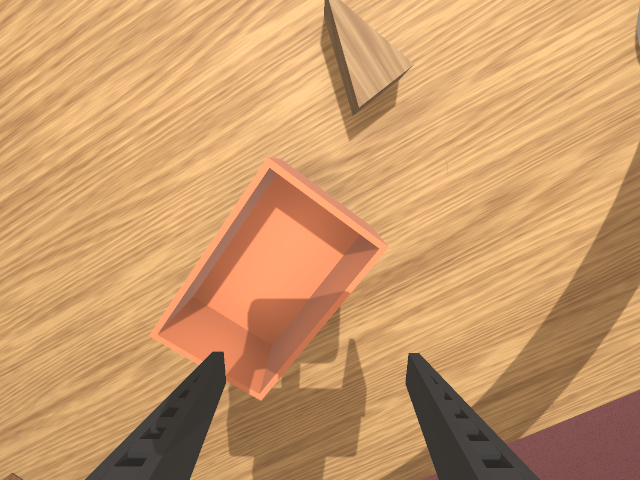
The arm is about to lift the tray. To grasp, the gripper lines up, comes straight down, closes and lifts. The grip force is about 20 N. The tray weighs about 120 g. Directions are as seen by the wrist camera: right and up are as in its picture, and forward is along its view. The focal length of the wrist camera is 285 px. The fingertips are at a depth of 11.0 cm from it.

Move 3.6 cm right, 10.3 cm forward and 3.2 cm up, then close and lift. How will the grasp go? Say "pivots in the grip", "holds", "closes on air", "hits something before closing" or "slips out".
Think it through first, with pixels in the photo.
Open fingertips: (319, 261) and (413, 262)
Their height above the table: 1.7 cm
Way in: clear.
The fingers overlap it by 4.0 cm from their tips.
Width at the pads: 2.0 cm
Once gripped, the pads press on it head-on.
Weight: about 120 g
Center of mass: (272, 272), 5.6 cm horizontally from the middle of where it's gripped
The pads can hold that.
Answer: holds

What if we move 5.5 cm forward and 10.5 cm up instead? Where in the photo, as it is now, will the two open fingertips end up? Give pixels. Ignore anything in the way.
(256, 142) and (378, 144)

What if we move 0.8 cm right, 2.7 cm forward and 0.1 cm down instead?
(259, 343) and (405, 345)
